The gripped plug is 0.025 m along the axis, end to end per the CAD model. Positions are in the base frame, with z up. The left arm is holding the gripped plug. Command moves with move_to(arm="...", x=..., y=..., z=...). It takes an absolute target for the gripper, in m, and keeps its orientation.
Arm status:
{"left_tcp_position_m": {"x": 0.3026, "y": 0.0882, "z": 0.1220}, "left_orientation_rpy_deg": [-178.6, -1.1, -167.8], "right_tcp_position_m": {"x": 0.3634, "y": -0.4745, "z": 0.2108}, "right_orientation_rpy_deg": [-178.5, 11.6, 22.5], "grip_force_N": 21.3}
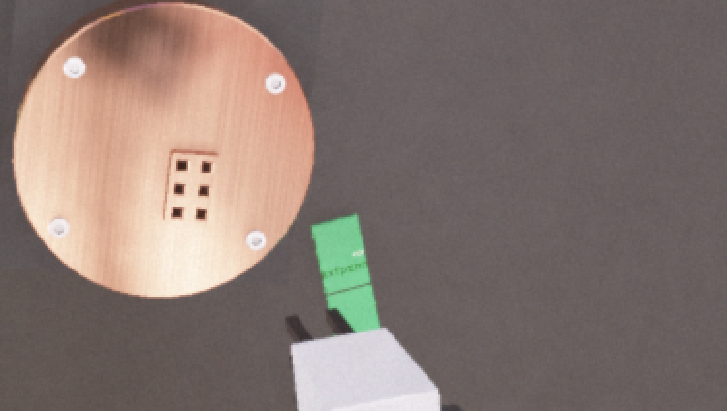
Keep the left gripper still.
move_to(arm="left", x=0.3026, y=0.0882, z=0.1220)
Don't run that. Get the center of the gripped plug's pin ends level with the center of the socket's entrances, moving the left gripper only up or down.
move_to(arm="left", x=0.3026, y=0.0882, z=0.0433)
